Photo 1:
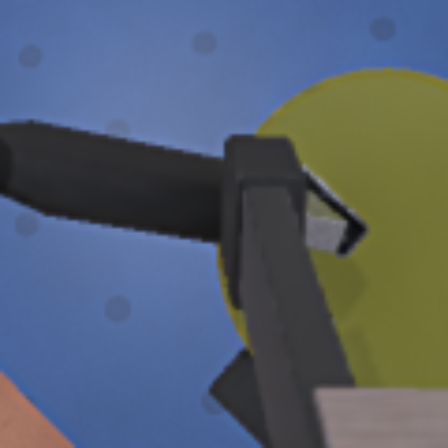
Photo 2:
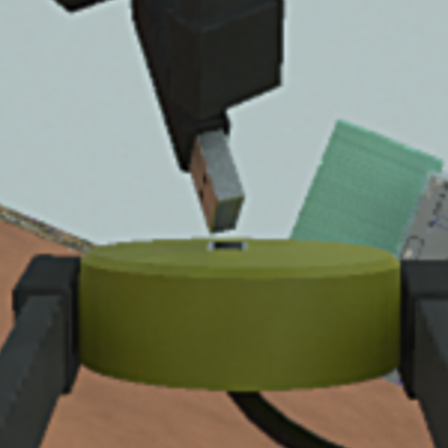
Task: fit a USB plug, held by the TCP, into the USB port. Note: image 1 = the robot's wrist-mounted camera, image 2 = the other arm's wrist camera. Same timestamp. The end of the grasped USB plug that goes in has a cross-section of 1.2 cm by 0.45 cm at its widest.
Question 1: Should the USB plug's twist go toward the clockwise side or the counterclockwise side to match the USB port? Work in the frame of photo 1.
clockwise

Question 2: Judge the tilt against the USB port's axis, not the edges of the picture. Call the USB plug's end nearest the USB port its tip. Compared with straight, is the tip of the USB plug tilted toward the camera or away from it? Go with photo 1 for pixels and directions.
The tip is tilted 32° toward the camera.

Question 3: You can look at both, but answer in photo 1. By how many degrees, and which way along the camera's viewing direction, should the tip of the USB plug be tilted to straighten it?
32° away from the camera

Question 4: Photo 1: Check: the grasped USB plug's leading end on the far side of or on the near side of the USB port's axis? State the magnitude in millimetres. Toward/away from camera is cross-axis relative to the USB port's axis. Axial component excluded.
near side, 1.6 mm

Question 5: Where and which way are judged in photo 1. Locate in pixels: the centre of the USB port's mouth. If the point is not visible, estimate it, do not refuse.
(322, 211)

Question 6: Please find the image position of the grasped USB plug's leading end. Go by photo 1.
(319, 218)

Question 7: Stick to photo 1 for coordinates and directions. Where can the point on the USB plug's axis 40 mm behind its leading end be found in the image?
(55, 170)

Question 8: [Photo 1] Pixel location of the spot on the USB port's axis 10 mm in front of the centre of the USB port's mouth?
(295, 204)

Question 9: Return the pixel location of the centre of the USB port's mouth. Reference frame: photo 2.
(227, 245)

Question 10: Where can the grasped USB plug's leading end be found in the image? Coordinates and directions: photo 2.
(227, 216)

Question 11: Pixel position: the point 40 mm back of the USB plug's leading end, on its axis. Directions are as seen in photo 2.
(158, 7)

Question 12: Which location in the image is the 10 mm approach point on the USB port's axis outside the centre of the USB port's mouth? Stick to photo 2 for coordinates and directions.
(228, 181)

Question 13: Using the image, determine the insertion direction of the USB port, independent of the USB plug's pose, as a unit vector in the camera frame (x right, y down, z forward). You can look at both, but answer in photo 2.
[-0.01, 1.00, 0.00]

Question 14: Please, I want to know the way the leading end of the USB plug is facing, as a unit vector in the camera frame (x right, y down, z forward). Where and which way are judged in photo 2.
[0.29, 0.85, -0.44]

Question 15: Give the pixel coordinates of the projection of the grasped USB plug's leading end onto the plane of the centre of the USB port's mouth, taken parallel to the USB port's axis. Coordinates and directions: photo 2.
(227, 246)

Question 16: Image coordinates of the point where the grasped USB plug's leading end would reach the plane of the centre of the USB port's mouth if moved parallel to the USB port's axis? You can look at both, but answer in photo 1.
(332, 221)

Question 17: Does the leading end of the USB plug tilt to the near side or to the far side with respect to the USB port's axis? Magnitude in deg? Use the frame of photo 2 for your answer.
near side, 28°

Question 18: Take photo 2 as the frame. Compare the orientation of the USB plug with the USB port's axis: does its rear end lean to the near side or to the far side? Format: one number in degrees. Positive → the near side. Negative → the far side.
-28
